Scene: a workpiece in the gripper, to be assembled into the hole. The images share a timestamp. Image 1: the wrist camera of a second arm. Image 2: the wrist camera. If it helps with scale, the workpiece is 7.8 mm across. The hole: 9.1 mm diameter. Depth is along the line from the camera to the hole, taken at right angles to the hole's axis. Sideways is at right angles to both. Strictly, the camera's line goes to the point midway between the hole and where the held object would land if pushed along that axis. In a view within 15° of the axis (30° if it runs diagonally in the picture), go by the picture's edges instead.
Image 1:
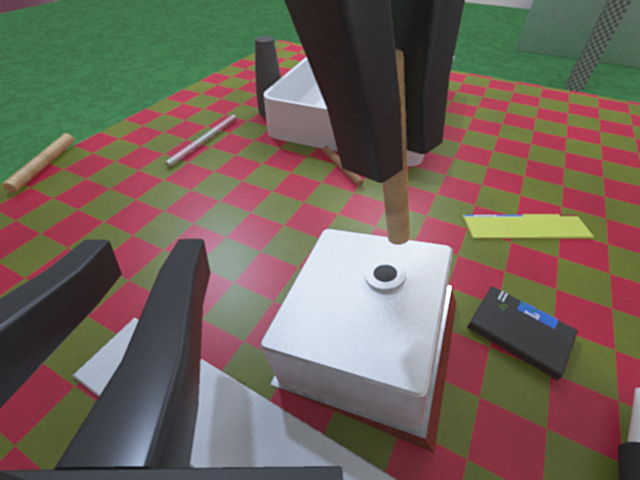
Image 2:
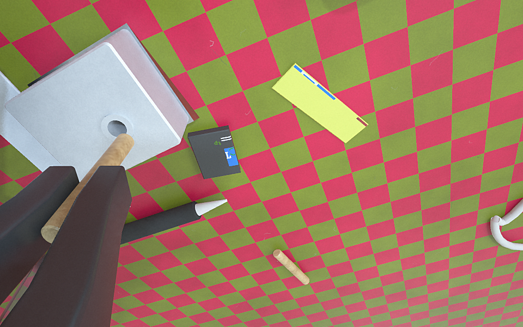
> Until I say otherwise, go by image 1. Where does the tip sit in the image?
[398, 238]

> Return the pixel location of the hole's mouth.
[385, 273]

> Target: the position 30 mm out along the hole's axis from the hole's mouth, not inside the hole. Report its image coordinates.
[382, 209]

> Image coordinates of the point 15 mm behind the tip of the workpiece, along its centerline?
[396, 205]

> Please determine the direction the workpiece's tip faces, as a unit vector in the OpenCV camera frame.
[0.21, 0.71, 0.67]

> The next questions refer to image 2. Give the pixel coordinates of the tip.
[126, 140]

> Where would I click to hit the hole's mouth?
[117, 128]

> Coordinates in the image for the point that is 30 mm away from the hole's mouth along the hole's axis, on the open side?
[92, 162]

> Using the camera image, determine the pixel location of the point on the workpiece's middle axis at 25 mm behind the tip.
[103, 170]

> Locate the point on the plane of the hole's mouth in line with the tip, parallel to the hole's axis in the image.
[133, 128]

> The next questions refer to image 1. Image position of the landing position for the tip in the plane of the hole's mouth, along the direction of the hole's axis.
[398, 261]

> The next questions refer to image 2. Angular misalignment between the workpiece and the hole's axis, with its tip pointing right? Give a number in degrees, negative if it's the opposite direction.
3

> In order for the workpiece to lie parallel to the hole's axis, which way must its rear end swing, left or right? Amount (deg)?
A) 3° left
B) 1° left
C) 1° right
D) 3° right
D

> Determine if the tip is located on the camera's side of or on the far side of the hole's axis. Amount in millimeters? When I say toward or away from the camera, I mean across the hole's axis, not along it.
5 mm to the camera's side

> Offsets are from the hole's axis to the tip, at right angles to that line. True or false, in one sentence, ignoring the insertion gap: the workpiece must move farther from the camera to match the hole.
True, it must move farther from the camera.
